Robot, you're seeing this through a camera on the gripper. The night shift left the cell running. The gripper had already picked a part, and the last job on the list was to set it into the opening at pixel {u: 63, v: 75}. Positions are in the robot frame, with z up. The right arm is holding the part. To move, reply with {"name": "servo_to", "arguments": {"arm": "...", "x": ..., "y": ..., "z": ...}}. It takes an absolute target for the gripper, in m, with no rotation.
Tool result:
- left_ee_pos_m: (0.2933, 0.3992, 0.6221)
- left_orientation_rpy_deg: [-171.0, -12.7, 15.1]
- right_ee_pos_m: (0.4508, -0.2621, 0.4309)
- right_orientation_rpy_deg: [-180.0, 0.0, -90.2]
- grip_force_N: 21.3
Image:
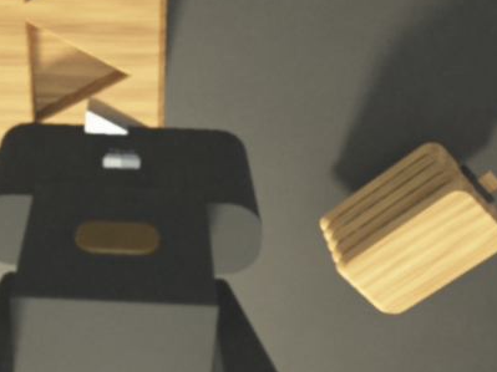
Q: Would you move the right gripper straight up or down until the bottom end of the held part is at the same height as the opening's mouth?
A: {"name": "servo_to", "arguments": {"arm": "right", "x": 0.4508, "y": -0.2621, "z": 0.4019}}
